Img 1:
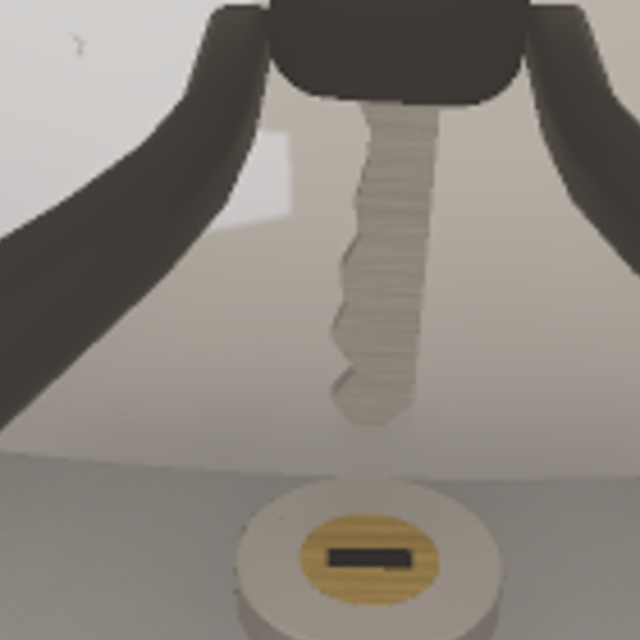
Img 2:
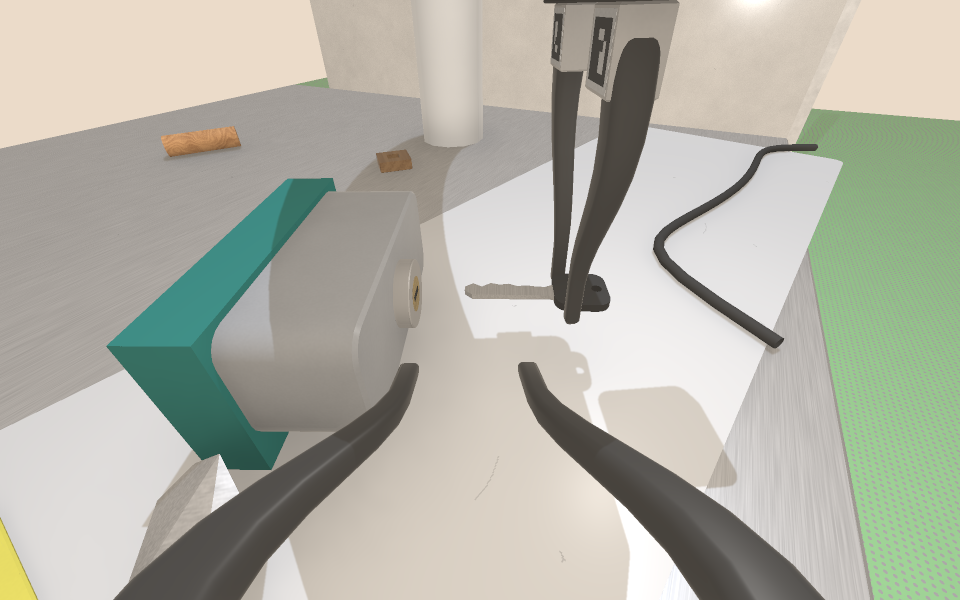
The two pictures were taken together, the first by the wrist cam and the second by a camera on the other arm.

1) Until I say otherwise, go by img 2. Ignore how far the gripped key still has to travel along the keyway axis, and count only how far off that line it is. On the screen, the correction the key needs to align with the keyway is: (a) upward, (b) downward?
(b) downward

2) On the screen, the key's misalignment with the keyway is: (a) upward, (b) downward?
(a) upward
